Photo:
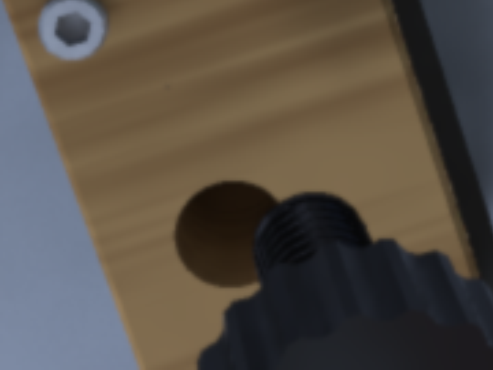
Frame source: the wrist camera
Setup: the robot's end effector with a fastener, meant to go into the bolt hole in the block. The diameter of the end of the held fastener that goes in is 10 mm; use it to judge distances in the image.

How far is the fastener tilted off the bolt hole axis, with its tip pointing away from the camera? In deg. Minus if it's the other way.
-1
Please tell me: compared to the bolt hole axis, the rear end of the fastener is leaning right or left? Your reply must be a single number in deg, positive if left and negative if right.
-6
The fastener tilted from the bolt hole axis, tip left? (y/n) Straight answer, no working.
Yes
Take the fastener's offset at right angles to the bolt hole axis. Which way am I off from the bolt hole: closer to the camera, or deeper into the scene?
Closer to the camera.
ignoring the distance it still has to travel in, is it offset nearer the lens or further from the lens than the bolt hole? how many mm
nearer the lens, 5.9 mm
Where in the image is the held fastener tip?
[309, 243]
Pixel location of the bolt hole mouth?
[232, 234]
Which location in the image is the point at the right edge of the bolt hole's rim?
[289, 229]
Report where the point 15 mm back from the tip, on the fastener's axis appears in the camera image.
[340, 338]
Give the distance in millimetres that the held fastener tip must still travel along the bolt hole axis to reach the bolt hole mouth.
14.4 mm
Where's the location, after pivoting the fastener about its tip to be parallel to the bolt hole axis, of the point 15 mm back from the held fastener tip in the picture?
[320, 338]
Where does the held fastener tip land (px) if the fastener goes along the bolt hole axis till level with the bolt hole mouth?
[301, 168]
